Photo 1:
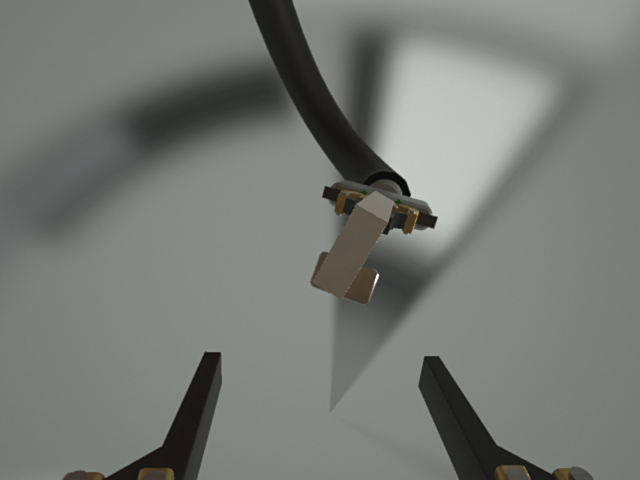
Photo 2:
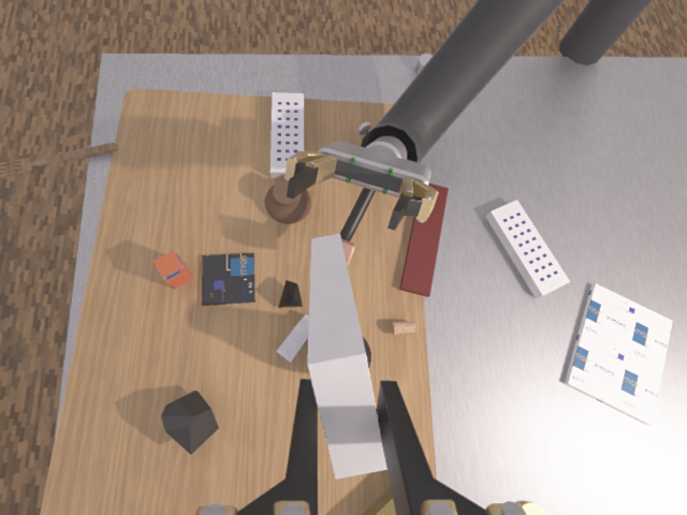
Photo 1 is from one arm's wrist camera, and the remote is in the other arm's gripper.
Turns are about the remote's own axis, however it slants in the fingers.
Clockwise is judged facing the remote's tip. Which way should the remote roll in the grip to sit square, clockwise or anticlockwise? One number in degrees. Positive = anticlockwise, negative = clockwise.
14
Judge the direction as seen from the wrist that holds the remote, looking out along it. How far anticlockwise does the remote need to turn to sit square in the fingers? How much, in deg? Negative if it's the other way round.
-14
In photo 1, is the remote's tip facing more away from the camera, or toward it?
toward
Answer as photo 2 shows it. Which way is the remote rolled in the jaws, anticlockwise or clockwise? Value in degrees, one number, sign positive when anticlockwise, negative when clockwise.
14
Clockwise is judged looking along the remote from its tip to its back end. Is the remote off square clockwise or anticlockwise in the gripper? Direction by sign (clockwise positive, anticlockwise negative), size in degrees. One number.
14
